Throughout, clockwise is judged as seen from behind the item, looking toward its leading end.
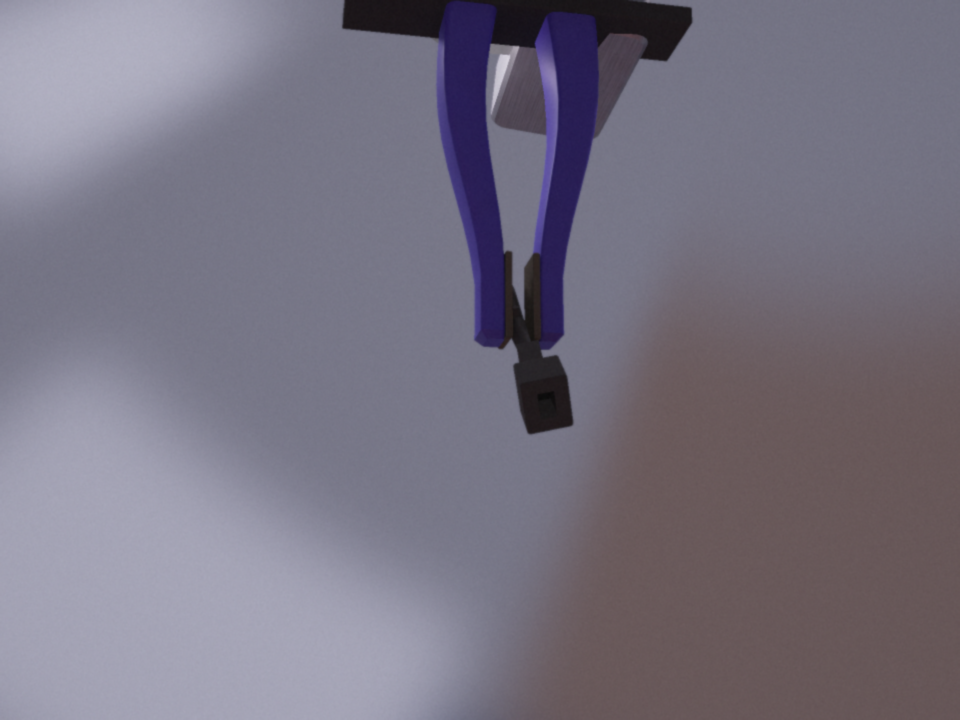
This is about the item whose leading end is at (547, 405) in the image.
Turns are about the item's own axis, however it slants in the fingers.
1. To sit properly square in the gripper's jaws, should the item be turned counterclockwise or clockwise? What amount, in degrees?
Counterclockwise, 16°
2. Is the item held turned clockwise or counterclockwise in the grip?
Clockwise
